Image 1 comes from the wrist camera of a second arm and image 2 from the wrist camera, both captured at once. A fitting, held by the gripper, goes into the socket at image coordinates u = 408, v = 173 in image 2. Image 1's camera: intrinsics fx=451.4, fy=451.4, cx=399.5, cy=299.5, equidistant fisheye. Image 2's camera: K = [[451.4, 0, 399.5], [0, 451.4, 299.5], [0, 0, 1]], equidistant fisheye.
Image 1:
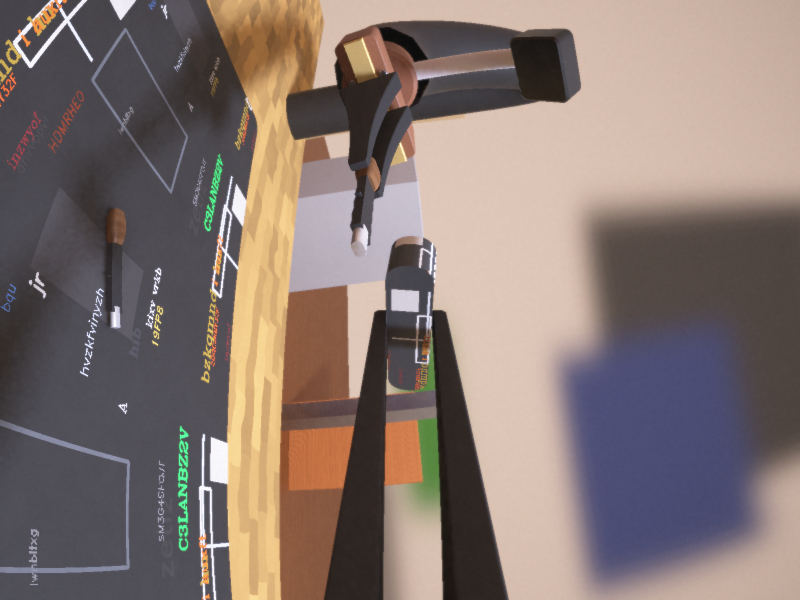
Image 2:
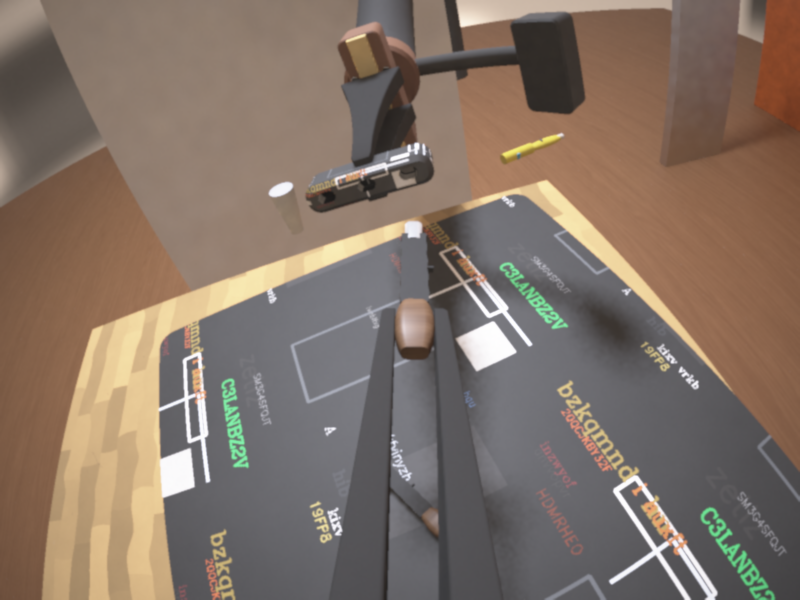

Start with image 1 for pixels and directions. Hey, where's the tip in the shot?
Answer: x=358, y=249
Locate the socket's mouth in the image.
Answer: x=415, y=259
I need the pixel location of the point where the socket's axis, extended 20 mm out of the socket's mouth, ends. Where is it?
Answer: x=419, y=223
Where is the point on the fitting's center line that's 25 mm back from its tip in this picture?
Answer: x=363, y=210
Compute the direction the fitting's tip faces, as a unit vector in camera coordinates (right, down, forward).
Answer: [0.00, 0.66, -0.75]
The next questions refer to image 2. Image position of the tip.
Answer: x=413, y=225
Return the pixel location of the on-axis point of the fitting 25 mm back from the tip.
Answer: x=414, y=265
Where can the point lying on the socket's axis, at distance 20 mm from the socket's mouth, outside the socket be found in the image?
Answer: x=407, y=193
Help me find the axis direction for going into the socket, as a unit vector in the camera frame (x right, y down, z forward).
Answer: [0.03, -0.60, 0.80]
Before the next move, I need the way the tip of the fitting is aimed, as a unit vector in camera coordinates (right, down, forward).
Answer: [0.02, -0.68, 0.73]
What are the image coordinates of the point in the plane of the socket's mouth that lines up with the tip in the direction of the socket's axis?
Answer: x=413, y=216
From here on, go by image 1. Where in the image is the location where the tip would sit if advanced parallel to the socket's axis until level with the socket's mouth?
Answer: x=354, y=264
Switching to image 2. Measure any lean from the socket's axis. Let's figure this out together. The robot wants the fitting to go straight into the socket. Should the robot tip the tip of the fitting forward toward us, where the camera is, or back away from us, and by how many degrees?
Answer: Back away from us, 6 degrees.
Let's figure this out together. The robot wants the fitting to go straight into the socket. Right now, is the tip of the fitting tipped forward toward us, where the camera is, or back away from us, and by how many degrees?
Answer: Forward toward us, 6 degrees.
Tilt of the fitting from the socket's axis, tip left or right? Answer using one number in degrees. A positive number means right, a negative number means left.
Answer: -1
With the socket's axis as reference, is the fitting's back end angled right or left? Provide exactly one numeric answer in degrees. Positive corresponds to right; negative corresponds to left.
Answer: 1
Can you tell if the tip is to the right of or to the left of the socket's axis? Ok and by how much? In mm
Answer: 2.4 mm right
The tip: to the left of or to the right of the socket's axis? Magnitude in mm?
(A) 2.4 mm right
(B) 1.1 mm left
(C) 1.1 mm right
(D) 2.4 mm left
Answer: A
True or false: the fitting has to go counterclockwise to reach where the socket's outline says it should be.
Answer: True.
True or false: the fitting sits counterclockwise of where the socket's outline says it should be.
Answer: False.
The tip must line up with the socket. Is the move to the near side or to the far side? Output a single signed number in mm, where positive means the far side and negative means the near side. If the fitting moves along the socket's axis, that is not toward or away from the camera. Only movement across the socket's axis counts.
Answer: -18.9
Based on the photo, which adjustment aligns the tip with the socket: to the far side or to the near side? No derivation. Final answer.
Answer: Near side
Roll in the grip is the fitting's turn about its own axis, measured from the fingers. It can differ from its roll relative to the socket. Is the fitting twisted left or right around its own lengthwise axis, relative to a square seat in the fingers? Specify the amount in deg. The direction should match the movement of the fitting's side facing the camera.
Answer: 0 degrees
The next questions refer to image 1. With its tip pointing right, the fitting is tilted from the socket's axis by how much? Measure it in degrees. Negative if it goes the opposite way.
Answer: 6
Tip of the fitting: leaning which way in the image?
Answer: Right
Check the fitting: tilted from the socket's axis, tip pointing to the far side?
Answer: No
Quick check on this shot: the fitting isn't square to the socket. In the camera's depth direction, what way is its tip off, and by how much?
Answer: Toward the camera, 2°
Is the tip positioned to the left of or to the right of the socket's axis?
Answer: Left
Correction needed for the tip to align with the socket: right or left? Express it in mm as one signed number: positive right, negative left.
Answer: 17.8
